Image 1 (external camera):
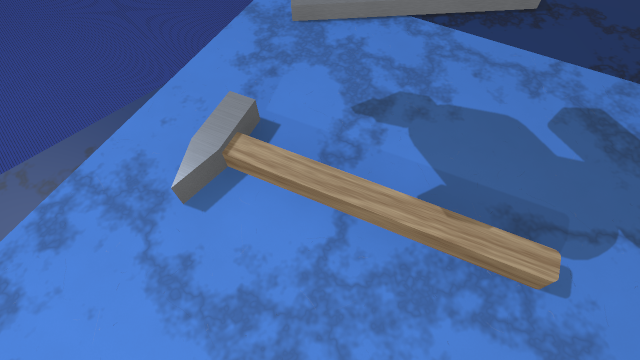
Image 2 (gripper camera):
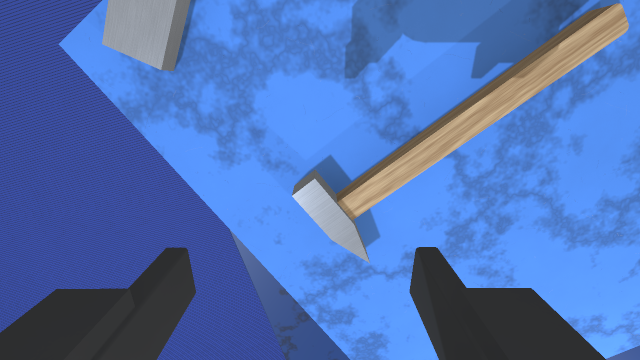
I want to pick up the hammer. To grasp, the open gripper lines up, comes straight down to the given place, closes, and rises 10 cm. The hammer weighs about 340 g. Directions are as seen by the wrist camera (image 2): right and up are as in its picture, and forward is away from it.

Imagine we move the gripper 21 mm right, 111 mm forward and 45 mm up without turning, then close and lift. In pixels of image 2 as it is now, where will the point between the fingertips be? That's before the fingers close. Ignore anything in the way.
[338, 164]

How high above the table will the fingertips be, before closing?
11 mm

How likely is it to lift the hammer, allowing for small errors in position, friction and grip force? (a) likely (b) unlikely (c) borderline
b
